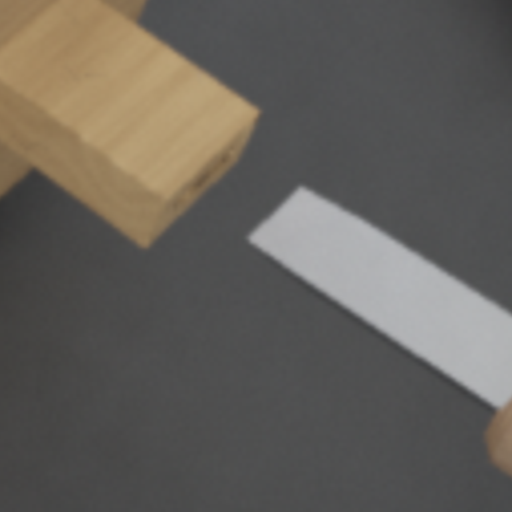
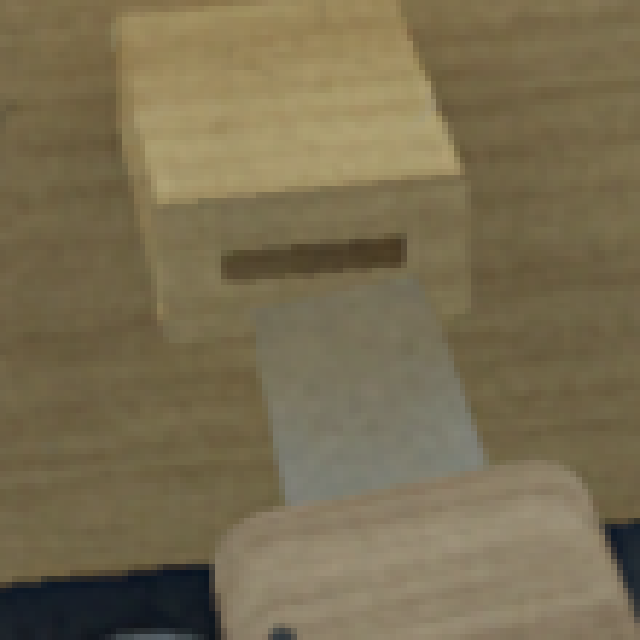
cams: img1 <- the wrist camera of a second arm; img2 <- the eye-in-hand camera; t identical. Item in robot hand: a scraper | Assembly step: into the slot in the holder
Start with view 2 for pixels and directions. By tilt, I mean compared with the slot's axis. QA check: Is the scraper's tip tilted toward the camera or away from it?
The tip is tilted 7° away from the camera.

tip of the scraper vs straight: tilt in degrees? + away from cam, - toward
+7°

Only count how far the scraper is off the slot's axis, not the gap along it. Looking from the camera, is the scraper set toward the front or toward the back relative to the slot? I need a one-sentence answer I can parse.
It is set toward the front.

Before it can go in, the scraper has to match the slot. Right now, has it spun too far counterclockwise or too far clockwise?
counterclockwise

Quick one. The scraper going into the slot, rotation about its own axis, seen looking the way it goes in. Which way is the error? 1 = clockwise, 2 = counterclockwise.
2
